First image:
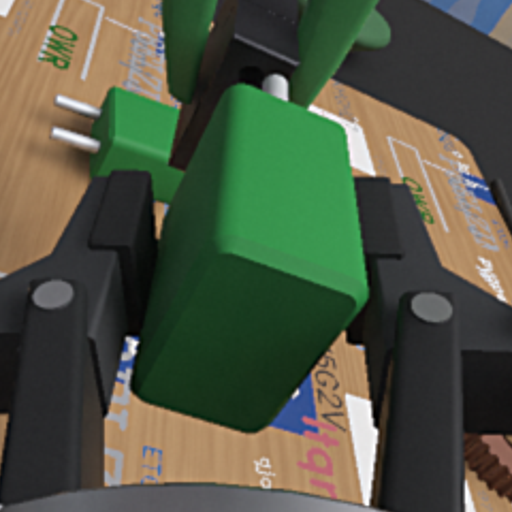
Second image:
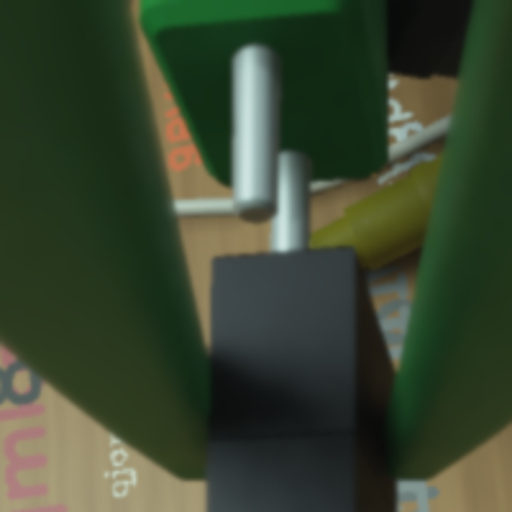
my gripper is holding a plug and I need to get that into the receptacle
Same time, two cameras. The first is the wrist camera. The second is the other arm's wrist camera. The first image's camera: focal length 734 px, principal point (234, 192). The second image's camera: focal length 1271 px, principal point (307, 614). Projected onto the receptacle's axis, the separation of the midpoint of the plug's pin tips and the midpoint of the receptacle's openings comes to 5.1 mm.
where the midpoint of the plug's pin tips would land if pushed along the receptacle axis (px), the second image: (273, 307)
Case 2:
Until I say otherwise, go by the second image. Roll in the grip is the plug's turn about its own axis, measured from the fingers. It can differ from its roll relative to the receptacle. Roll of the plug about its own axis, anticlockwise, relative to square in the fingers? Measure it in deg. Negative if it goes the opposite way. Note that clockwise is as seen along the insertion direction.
-24
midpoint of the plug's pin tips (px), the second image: (274, 259)
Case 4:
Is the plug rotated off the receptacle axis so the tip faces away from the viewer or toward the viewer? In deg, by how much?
0°
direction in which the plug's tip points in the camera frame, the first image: [0.05, -0.60, 0.80]
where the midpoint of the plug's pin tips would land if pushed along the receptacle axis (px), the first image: (254, 111)
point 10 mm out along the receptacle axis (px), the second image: (315, 227)
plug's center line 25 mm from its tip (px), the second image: (276, 34)
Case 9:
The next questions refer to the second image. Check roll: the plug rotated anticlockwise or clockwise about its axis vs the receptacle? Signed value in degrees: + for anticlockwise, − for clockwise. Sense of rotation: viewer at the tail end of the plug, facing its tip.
+2
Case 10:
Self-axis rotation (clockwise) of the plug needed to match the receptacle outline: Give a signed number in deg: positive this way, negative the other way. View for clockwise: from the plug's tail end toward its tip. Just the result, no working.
+2
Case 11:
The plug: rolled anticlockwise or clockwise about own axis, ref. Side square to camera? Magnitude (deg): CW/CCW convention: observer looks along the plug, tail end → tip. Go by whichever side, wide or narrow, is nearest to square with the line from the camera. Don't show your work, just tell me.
clockwise, 11°
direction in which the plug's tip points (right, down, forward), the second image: [0.00, 0.99, -0.17]
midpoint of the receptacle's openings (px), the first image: (229, 118)
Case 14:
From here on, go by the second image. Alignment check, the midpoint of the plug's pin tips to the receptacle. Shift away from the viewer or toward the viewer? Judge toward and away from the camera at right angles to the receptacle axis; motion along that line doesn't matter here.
away
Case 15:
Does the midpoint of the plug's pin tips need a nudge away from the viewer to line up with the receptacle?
yes
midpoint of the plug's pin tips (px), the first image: (253, 125)
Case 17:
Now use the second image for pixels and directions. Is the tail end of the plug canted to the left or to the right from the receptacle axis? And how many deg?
0°
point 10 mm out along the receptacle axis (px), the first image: (226, 146)
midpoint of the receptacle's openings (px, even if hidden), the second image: (314, 318)
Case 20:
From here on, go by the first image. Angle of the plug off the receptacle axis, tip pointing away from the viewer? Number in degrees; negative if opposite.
0
